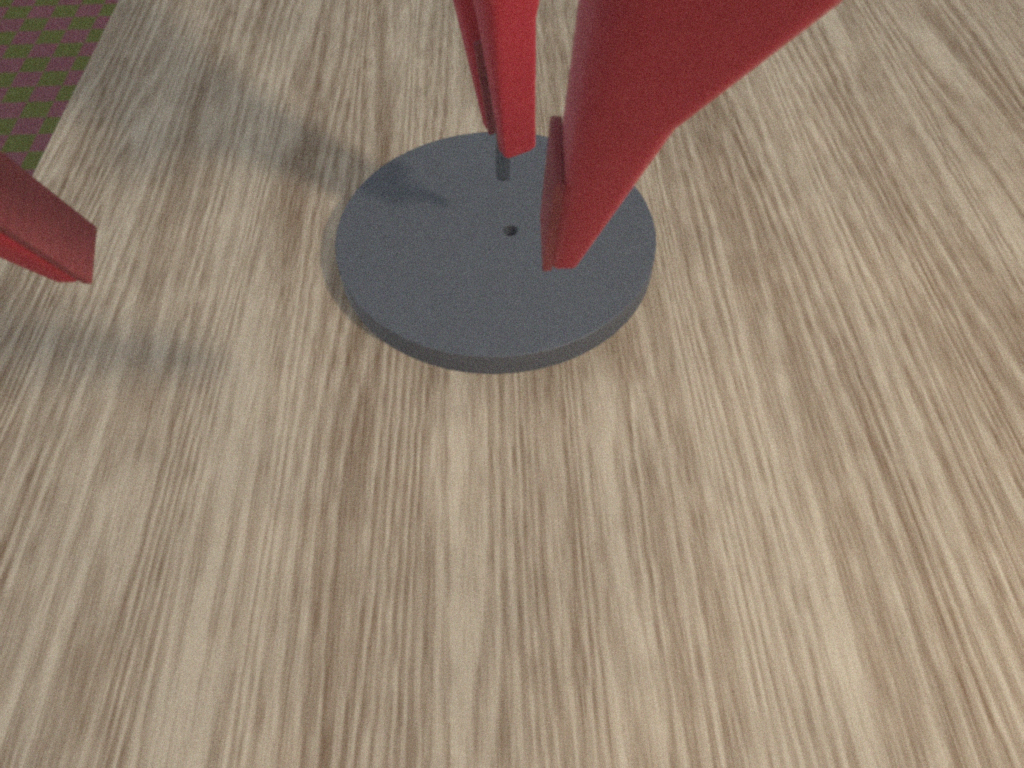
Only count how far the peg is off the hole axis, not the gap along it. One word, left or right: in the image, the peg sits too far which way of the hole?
left
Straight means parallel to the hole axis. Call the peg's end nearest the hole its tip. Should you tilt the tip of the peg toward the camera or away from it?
toward
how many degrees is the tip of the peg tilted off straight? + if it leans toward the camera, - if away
-11.9°
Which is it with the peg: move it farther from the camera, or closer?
Move it farther from the camera, 4 mm.
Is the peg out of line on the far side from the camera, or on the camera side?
On the camera side, 4 mm.
